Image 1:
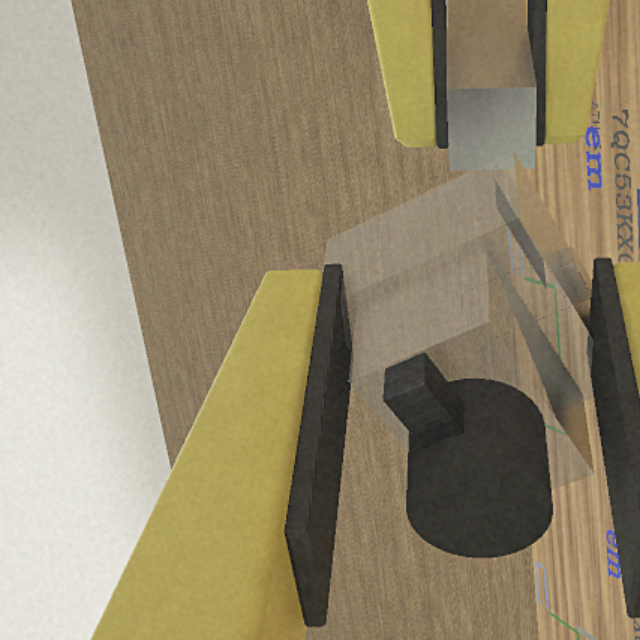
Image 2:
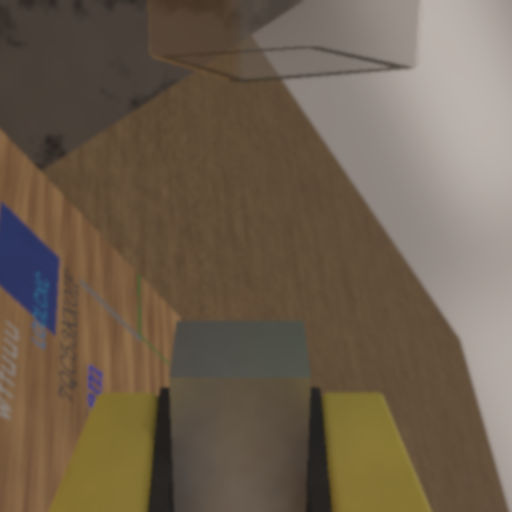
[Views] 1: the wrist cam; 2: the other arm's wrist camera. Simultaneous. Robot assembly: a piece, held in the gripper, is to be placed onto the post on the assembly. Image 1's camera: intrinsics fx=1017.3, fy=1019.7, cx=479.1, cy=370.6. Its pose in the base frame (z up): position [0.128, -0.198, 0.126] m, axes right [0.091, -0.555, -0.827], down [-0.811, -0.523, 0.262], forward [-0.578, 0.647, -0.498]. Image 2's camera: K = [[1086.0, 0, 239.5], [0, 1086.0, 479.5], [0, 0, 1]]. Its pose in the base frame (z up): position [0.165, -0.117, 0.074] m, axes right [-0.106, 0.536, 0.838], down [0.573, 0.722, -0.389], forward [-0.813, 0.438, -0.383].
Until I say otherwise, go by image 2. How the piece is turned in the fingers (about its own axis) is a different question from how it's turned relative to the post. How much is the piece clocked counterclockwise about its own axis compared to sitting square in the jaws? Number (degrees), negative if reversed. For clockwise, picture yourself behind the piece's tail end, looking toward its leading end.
27

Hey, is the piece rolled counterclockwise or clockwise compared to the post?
Counterclockwise

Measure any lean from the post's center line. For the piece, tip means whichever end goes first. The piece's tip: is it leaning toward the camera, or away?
toward

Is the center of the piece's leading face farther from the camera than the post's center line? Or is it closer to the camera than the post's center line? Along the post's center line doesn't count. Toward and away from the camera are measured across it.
Farther

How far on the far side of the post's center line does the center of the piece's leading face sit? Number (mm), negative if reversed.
3.5
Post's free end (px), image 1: [492, 130]
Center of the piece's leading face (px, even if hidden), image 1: [471, 242]
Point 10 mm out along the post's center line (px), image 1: [494, 160]
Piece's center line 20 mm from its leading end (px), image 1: [474, 338]
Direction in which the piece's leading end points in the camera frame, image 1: [-0.02, -0.67, 0.74]
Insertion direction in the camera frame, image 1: [-0.02, -0.63, 0.78]
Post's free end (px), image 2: [239, 347]
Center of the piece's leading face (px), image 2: [279, 62]
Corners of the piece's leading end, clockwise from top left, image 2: [145, 56], [315, 45], [424, 68], [235, 83]
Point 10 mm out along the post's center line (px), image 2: [239, 251]
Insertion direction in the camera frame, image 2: [0.00, 0.85, 0.53]
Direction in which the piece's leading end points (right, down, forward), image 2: [0.00, 0.88, 0.48]
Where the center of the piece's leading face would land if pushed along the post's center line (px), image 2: [274, 333]
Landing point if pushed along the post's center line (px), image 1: [469, 151]
